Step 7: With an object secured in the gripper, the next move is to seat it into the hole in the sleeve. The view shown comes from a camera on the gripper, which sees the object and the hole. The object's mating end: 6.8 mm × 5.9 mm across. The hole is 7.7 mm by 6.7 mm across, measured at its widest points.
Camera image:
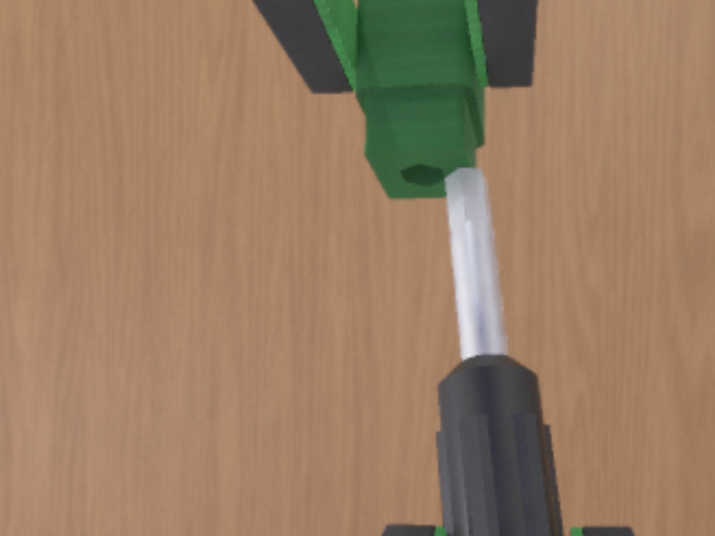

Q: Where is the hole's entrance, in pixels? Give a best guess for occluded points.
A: [423, 175]
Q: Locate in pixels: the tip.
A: [466, 178]
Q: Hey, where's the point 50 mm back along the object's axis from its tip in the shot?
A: [498, 486]
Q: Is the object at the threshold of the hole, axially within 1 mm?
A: Yes
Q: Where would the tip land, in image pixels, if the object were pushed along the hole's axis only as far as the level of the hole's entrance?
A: [466, 173]
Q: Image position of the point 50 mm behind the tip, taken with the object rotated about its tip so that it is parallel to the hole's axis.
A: [465, 496]
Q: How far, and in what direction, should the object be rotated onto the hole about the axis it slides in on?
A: 9 degrees clockwise
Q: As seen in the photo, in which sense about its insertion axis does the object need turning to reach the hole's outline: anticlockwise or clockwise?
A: clockwise
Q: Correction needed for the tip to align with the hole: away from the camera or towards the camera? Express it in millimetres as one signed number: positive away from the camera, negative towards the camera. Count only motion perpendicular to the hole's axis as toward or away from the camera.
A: 1.2
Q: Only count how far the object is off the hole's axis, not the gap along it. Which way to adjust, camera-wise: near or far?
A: Far.
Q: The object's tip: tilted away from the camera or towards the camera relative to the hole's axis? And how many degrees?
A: Away, 10°
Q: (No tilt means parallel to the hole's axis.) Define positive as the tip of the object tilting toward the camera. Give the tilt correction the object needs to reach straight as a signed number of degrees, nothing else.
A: 10
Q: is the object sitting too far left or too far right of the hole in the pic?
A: too far right
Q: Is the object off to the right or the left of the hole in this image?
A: The right
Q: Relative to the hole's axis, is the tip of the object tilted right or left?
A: Left
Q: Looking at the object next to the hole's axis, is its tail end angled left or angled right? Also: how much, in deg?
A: Right, 5°
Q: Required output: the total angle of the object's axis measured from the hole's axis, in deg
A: 11°
